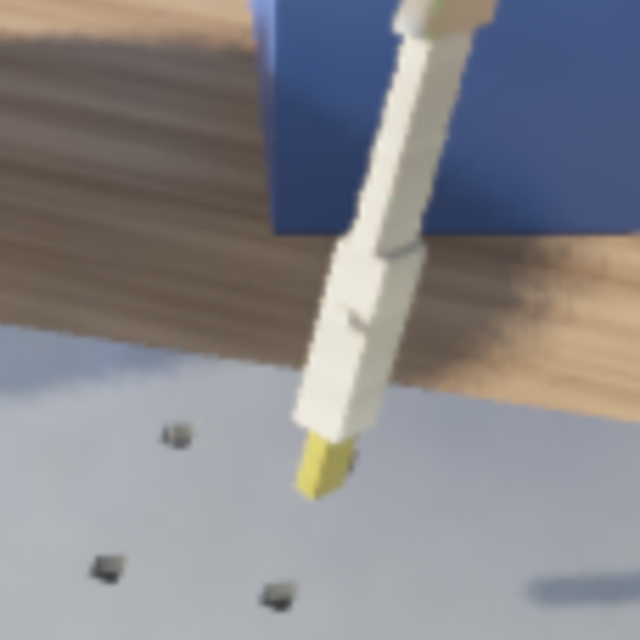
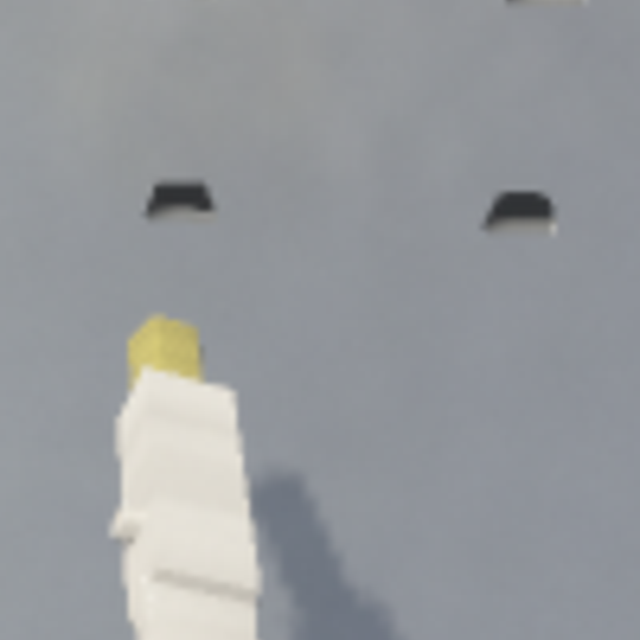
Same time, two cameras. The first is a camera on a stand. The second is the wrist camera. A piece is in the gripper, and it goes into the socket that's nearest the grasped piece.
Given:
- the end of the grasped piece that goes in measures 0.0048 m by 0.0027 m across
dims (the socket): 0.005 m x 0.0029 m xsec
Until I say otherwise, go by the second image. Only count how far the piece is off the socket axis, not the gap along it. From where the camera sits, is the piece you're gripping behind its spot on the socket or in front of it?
Behind

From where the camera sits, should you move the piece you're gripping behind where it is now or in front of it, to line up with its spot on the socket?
In front

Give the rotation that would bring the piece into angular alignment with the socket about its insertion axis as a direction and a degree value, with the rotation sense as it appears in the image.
anticlockwise 21.6 deg

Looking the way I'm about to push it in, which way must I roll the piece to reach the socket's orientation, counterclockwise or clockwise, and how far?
Counterclockwise, 21.6°.

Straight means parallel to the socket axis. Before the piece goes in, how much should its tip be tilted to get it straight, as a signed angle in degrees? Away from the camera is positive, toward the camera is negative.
+9.5°

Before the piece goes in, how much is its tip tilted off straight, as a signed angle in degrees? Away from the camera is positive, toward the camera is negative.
-9.5°

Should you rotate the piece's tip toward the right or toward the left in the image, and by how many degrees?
Toward the right, 9.2°
